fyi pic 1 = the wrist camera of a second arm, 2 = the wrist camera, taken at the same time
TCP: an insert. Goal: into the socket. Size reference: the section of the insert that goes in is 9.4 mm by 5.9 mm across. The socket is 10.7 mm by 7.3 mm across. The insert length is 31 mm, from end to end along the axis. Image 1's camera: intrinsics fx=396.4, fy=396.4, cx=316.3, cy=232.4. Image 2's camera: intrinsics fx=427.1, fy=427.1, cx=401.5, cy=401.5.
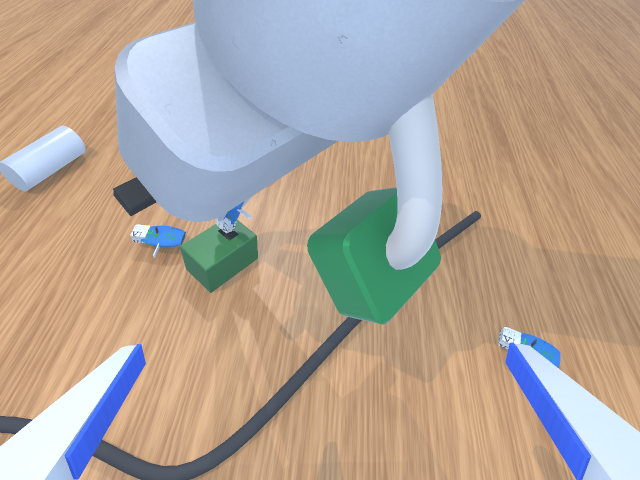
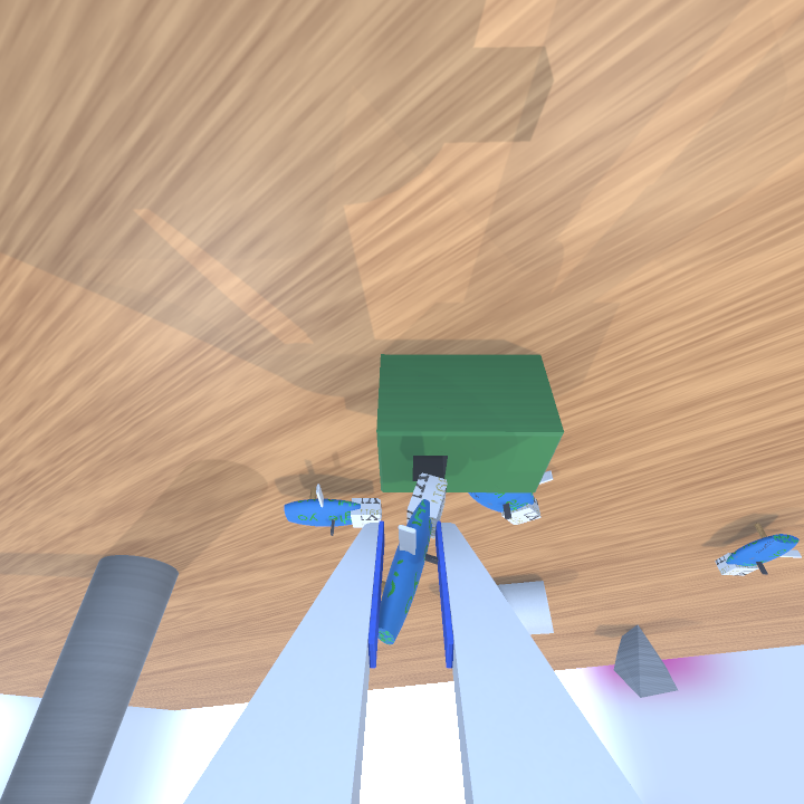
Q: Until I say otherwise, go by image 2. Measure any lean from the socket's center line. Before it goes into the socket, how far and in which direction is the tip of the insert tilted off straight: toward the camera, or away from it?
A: 2° away from the camera
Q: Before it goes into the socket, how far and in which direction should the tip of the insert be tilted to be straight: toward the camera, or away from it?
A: 2° toward the camera
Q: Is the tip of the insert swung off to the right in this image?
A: Yes.
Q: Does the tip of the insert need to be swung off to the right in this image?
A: No.
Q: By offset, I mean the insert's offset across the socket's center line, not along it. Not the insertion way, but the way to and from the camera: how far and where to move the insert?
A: 1.4 mm closer to the camera
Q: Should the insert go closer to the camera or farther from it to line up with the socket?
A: Closer
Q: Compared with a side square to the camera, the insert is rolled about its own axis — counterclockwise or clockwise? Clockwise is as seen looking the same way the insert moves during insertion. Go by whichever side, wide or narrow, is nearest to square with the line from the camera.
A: counterclockwise
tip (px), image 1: x=225, y=228
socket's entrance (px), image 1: x=228, y=232
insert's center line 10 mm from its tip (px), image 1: x=228, y=214
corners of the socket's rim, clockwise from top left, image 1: x=217, y=230, x=227, y=224, x=239, y=234, x=229, y=240
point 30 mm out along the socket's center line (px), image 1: x=223, y=195
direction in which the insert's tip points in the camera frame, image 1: [-0.29, 0.79, 0.55]
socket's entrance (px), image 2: x=429, y=469
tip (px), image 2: x=433, y=486
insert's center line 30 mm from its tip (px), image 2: x=386, y=632
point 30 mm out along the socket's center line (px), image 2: x=435, y=618
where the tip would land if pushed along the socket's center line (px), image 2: x=433, y=472
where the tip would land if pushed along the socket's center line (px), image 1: x=225, y=232
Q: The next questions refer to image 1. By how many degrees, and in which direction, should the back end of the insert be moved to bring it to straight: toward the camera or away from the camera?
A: 10°, toward the camera
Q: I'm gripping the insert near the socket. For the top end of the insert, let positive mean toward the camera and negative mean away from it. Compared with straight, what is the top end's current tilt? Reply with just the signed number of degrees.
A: -10
